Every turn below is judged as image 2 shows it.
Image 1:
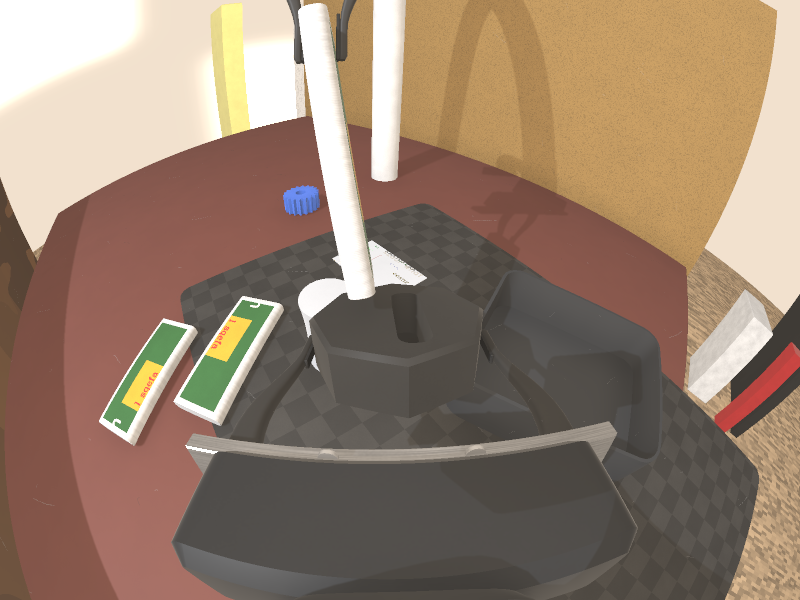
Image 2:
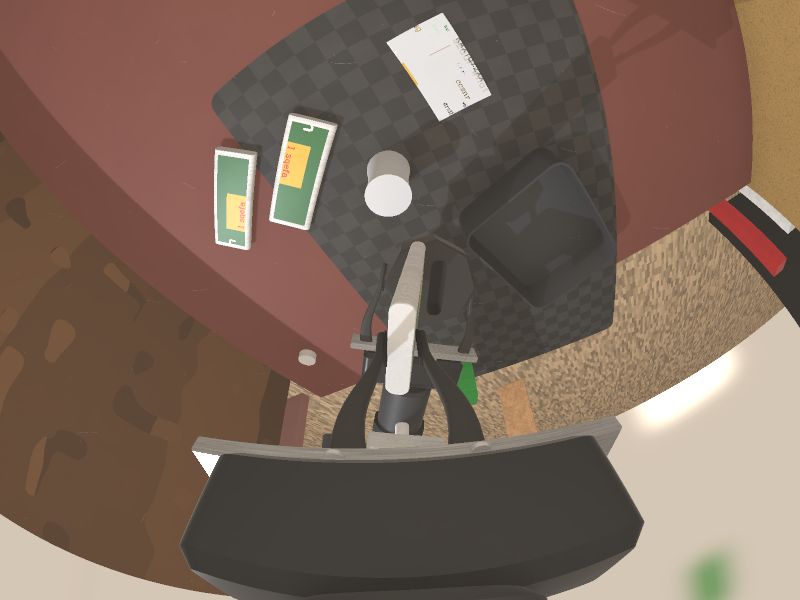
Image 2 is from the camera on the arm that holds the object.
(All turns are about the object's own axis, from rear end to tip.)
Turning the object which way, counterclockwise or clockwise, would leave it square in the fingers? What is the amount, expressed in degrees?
Counterclockwise, 6 degrees
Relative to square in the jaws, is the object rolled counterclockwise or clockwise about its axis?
Clockwise
